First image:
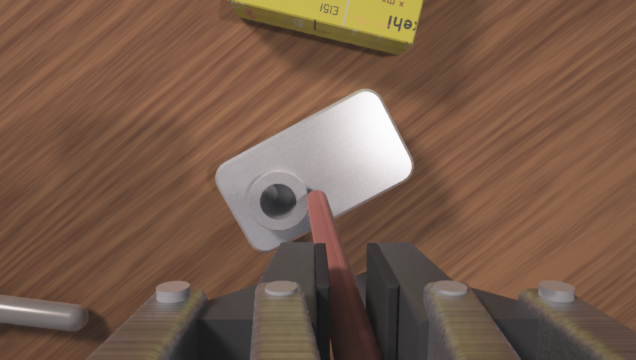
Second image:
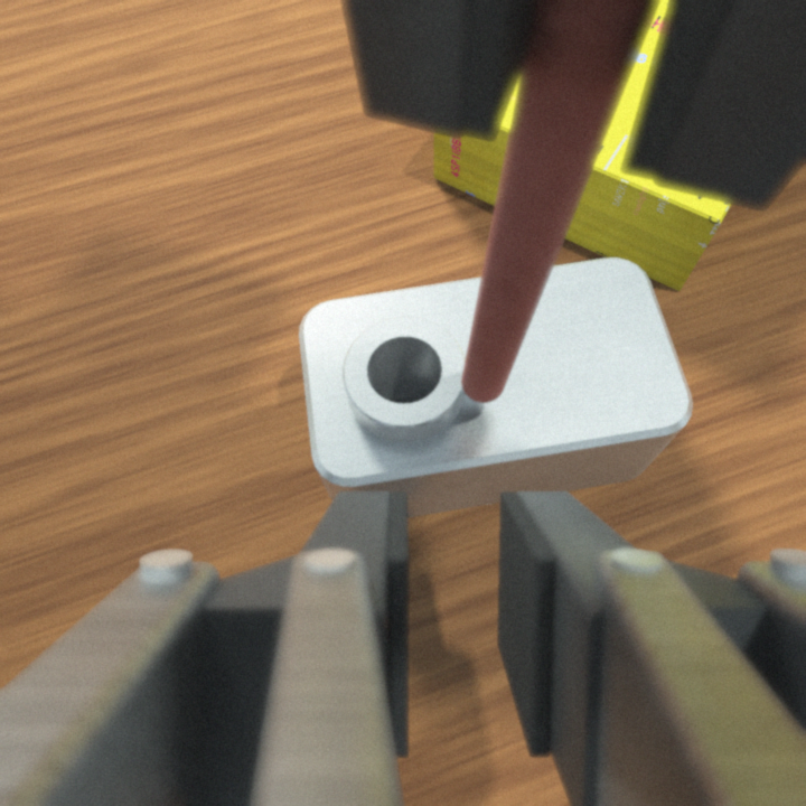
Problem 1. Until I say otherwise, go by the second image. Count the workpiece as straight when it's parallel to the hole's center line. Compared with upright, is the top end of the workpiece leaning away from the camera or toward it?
toward
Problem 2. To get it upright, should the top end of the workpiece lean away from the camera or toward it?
away
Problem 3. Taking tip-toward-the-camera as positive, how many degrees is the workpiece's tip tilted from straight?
-7.1 degrees
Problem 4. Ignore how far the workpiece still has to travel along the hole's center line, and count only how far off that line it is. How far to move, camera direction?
3.3 mm away from the camera.
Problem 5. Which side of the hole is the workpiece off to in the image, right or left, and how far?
Right, 15.2 mm
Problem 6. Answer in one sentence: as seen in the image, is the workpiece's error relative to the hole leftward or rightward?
Its error is rightward.
